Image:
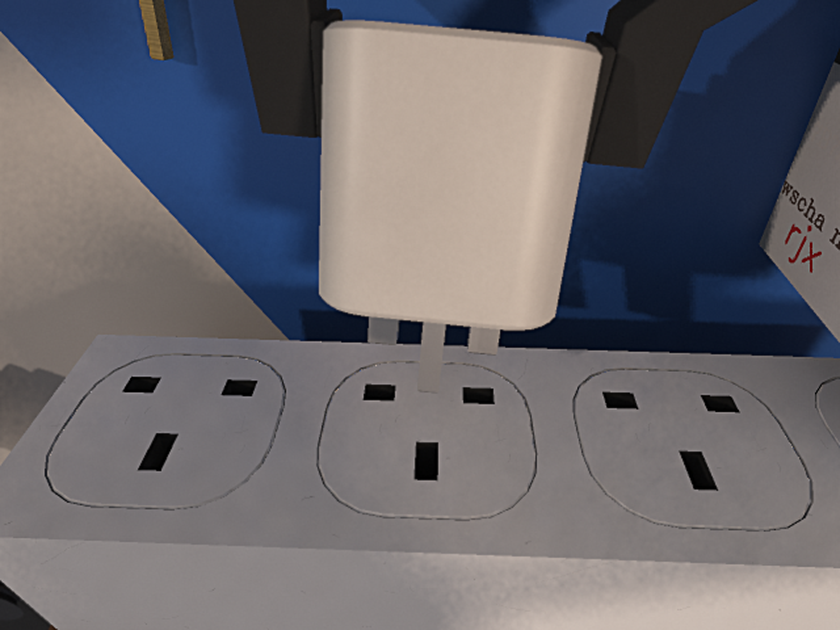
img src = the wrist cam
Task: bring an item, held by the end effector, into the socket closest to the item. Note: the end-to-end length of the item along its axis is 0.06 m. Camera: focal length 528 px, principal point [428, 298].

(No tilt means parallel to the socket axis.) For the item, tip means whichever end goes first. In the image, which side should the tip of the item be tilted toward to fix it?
Right
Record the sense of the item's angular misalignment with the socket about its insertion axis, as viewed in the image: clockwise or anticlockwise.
clockwise
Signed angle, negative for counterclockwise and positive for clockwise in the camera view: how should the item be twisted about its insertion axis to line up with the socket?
-2°
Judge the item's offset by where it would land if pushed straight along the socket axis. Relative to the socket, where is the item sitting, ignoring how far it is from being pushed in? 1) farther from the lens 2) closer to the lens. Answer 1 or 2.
1
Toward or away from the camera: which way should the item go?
Toward the camera
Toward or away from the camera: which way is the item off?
Away from the camera
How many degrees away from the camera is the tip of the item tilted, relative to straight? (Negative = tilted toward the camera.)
-20°
